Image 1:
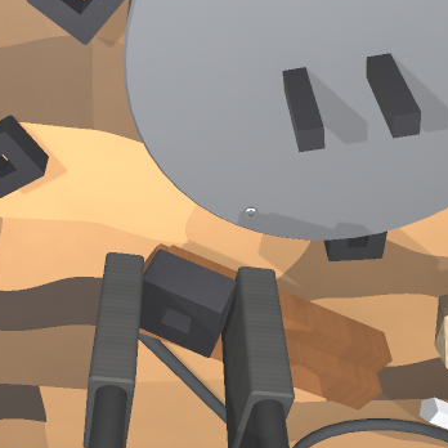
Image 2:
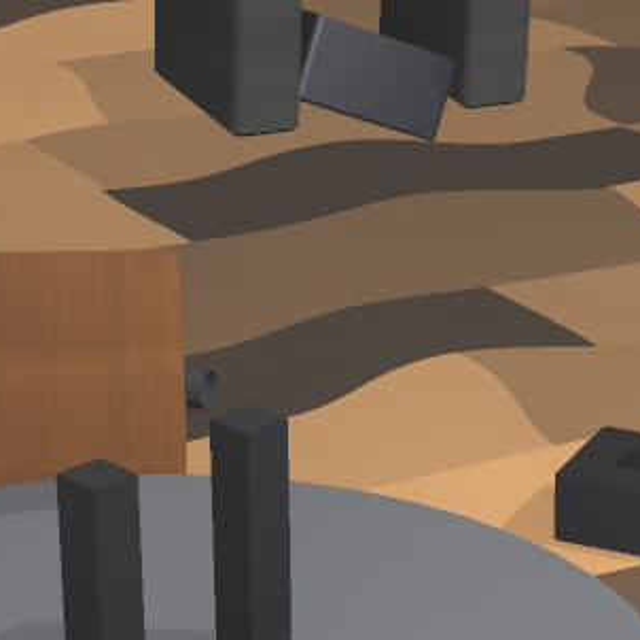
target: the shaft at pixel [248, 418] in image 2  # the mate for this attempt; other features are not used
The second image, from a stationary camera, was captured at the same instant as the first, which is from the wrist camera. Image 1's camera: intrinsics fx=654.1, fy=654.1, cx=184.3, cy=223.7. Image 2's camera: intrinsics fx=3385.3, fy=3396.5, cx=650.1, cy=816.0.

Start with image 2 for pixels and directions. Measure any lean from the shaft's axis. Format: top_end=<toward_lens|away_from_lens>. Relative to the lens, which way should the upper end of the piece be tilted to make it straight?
top_end=toward_lens
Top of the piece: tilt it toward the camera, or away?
Toward
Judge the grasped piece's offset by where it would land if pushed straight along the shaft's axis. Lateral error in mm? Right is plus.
9.9 mm
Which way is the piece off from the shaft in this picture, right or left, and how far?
Right, 9.9 mm
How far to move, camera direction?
37.2 mm toward the camera.
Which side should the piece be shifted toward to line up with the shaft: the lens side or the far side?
the lens side
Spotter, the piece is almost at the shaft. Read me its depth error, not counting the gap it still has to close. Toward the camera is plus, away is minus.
-37.2 mm
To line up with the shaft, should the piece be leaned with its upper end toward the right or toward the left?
Its upper end should be leaned toward the left.
